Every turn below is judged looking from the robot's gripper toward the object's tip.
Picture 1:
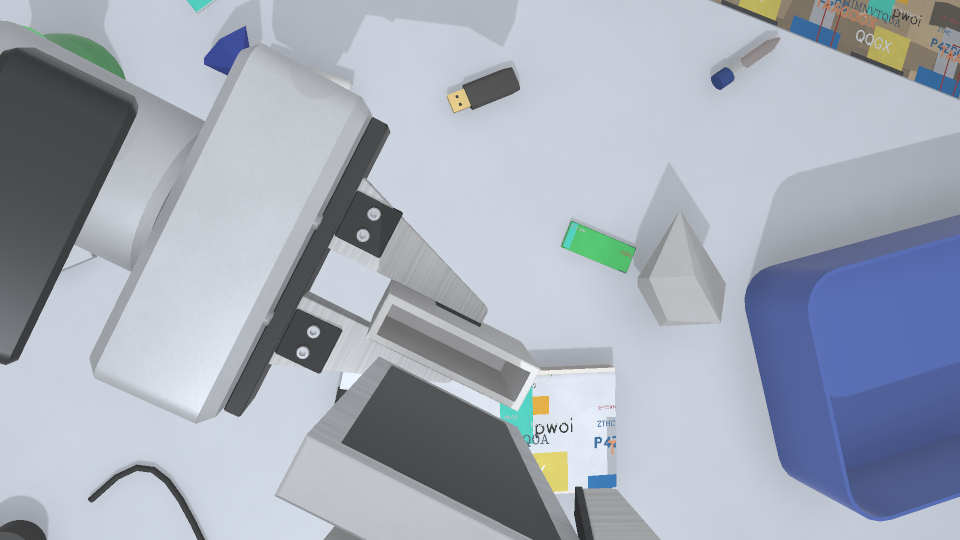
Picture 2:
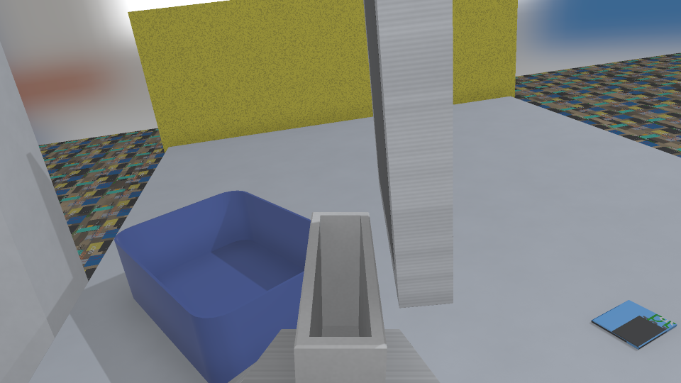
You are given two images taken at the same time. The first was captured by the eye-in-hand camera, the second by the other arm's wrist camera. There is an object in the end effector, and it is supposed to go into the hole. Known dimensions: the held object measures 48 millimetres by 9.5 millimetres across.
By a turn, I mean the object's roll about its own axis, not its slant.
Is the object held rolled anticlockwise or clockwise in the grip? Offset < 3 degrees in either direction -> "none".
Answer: clockwise
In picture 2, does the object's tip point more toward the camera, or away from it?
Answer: away
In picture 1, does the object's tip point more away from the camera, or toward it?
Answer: away
